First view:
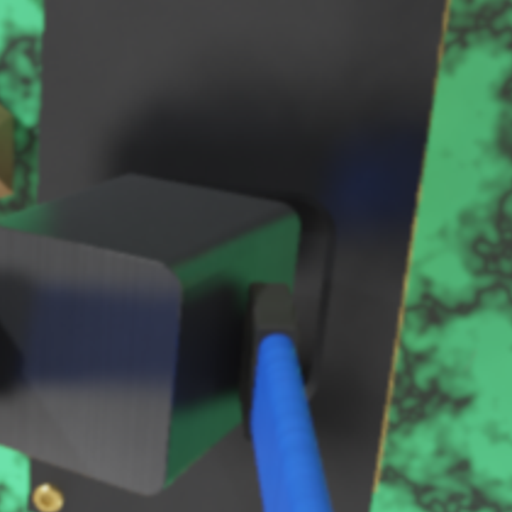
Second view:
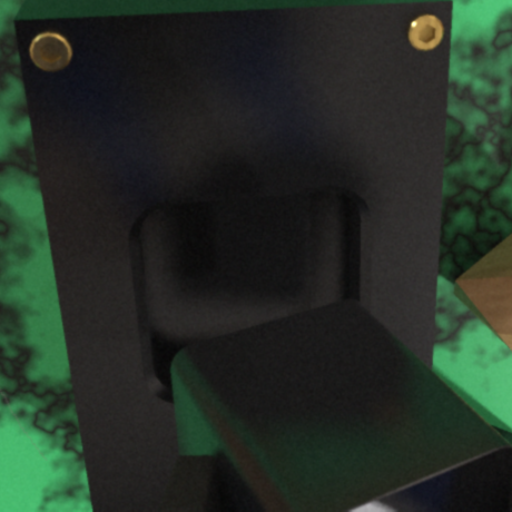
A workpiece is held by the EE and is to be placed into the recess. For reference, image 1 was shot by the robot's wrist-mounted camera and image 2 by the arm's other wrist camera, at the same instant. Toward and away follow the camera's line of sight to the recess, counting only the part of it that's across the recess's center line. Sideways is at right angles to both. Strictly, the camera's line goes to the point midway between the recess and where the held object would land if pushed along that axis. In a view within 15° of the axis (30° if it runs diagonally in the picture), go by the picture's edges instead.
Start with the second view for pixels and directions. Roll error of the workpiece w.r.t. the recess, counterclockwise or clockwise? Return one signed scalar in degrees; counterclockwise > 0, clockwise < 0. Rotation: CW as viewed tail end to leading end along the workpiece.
0
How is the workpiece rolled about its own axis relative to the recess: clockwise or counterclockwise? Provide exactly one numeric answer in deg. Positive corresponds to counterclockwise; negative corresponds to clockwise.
0
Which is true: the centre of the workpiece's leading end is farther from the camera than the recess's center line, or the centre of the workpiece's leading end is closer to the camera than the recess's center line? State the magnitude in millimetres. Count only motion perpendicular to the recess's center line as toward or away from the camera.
Farther, 10 mm
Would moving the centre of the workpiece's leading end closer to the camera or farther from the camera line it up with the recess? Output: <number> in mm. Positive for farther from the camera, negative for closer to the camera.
-10
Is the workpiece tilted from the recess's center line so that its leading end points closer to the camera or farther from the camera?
Closer
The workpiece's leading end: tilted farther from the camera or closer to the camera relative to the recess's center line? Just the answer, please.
Closer
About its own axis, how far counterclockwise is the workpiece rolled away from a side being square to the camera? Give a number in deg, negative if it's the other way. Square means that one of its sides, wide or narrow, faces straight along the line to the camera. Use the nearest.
-27
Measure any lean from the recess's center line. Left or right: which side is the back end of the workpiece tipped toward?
Right
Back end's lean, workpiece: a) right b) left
a
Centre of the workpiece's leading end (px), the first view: [197, 285]
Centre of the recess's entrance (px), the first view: [211, 296]
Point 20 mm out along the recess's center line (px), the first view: [195, 329]
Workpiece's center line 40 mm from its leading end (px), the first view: [87, 346]
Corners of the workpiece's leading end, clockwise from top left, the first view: [116, 170], [302, 206], [279, 403], [105, 354]
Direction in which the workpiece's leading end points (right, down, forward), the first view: [0.51, -0.25, 0.82]
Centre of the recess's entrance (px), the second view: [256, 300]
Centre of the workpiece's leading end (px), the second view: [273, 405]
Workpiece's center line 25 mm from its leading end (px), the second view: [337, 489]
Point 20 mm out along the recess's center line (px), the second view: [269, 354]
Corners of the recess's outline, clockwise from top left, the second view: [135, 211], [363, 192], [361, 375], [156, 401]
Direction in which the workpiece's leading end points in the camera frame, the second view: [-0.49, -0.39, 0.78]
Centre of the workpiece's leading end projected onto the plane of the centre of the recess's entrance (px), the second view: [259, 340]
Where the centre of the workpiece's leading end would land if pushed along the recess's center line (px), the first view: [214, 251]
